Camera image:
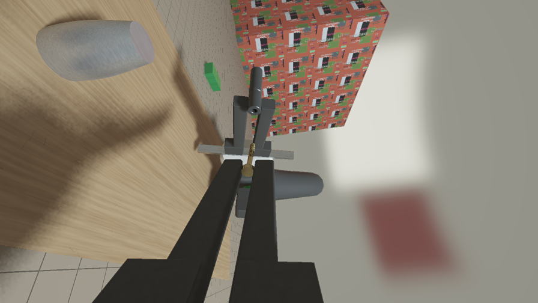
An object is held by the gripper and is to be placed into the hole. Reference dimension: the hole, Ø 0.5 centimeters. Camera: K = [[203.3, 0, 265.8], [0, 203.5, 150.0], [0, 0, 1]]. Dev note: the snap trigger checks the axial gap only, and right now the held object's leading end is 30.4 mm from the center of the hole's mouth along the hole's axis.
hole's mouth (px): [254, 111]
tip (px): [252, 144]
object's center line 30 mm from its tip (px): [247, 171]
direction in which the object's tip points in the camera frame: [0.07, -0.64, 0.77]
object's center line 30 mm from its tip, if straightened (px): [250, 179]
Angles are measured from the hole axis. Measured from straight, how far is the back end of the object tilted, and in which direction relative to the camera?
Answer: 19°, toward the camera
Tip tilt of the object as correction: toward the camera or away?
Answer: As correction, the tip should be tilted 19° toward the camera.
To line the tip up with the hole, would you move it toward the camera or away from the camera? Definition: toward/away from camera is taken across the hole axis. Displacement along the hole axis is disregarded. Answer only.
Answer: toward
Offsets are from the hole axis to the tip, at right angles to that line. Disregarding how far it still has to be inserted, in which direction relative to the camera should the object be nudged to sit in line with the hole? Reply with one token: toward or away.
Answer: toward
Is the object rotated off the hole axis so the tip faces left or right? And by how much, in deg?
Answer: right, 5°
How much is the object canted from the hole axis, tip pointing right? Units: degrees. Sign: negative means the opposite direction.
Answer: 5
